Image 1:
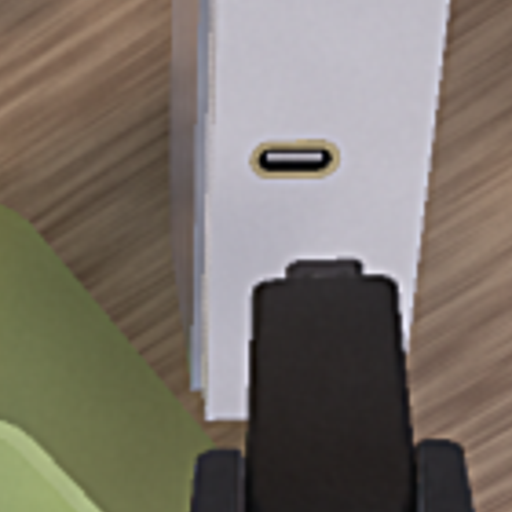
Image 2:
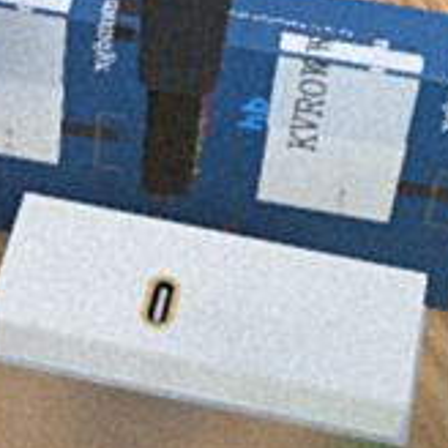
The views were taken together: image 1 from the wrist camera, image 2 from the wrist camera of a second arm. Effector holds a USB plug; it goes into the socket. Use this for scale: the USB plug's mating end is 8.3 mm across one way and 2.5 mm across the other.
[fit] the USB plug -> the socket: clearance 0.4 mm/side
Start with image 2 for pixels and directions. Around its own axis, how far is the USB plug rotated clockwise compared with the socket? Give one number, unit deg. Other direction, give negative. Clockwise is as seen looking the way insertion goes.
-6

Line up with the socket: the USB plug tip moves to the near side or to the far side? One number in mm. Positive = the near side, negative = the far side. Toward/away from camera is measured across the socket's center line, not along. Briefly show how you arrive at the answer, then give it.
Image 2: tip at (166, 183), socket at (160, 301)
Image 1: tip at (324, 268), socket at (295, 159)
Let g be the gap along the axis, d the offset away from image 2's camera, and s the offset to the right in image 2
s ≈ -1.5 mm
In image 2 it looks 16.9 mm out along the axis: 0.66 g + 0.75 d = 16.9
In image 1 it looks -0.2 mm across the axis (right is positive): 0.98 d - 0.2 s = -0.2
Solving: g = 26.2 mm, d = -0.5 mm
Final answer: -0.5

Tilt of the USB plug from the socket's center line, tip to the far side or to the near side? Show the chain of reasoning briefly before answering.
If it were straight, the USB plug would be seen about 44° from end-on
It's seen about 36° from end-on
Its rear end leans 44 - 36 = 8° to the near side, so its tip points to the far side
Final answer: far side
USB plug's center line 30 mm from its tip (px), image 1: (329, 446)
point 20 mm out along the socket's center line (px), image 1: (320, 248)
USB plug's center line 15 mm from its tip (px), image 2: (172, 119)
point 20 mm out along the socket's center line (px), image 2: (172, 212)
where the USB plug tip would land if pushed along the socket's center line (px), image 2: (150, 302)
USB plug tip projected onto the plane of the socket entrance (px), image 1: (290, 149)
